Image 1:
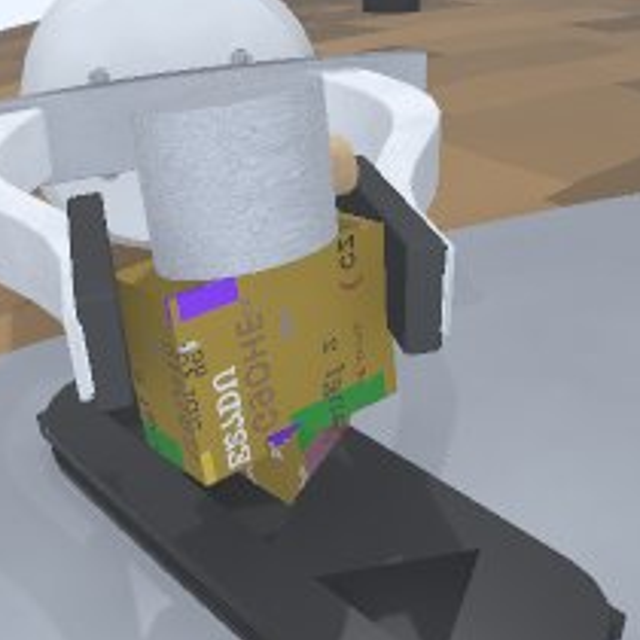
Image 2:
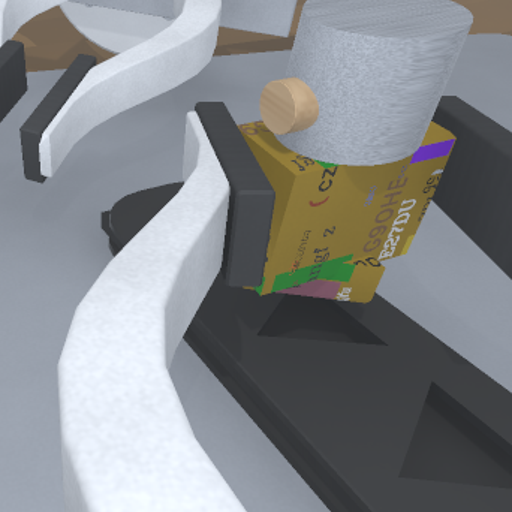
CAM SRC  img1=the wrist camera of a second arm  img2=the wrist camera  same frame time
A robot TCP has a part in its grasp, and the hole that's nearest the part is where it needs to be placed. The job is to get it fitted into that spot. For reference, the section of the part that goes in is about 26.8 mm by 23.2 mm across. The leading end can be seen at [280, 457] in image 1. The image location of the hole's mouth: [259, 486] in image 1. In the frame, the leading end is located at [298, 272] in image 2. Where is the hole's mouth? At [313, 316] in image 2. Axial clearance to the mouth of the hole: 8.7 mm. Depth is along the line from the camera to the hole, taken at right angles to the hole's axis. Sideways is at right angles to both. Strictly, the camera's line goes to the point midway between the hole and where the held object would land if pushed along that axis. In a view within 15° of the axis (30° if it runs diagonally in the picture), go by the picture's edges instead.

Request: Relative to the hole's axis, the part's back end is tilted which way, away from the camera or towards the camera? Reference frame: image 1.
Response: away

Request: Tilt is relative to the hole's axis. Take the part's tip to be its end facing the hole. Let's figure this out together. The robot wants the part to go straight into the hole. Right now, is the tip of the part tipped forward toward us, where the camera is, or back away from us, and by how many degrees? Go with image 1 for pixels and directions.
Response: Forward toward us, 5 degrees.

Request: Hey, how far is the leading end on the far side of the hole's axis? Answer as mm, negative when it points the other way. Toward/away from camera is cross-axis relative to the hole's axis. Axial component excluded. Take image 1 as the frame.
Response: -4.1

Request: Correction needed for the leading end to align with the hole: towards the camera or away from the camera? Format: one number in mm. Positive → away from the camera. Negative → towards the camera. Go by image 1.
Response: 4.1

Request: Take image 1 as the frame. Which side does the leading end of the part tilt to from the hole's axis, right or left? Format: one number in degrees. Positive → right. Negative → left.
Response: 3

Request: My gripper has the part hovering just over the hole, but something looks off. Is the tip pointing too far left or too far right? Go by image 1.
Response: Too far right.

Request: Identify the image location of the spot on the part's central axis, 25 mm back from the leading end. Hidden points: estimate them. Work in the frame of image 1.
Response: [258, 319]

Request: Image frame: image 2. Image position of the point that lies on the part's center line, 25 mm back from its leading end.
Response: [328, 182]

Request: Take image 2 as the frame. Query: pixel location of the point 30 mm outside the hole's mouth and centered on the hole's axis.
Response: [342, 203]

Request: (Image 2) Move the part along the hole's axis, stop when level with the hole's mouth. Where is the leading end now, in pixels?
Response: [291, 302]

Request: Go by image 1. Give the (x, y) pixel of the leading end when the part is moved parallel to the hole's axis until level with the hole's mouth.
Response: [284, 498]

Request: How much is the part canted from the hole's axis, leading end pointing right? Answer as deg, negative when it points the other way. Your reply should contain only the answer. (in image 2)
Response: -4

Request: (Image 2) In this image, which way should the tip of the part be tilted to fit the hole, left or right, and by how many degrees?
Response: Right, 4 degrees
